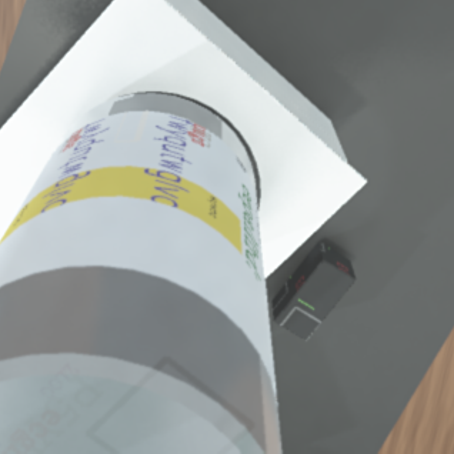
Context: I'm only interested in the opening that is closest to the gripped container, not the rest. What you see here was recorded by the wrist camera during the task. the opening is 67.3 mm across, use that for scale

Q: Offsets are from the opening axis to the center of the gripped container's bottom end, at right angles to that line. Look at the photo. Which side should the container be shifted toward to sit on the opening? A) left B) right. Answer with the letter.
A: B

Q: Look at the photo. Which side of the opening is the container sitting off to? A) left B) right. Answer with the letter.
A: A

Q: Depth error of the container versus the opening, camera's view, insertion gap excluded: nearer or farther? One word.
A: nearer

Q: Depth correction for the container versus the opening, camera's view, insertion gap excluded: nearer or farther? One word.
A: farther
